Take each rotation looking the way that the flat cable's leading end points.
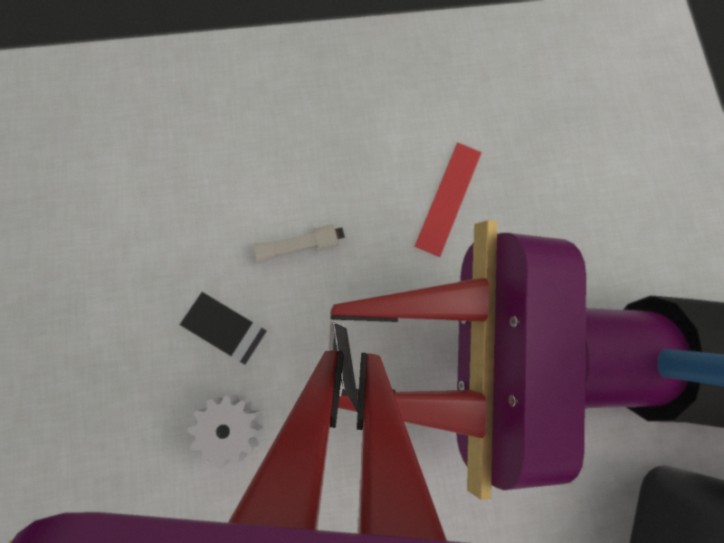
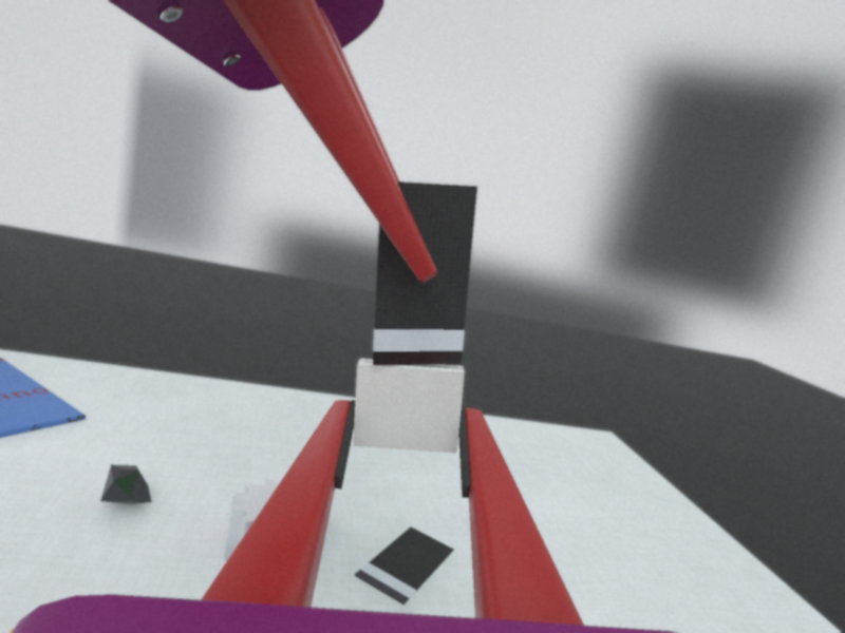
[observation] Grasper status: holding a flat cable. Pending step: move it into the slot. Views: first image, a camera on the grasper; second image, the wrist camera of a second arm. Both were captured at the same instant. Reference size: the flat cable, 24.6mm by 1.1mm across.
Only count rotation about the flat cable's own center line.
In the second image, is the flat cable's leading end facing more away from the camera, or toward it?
Away
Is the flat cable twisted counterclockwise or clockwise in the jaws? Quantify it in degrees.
14° counterclockwise
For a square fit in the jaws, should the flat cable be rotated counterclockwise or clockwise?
Clockwise
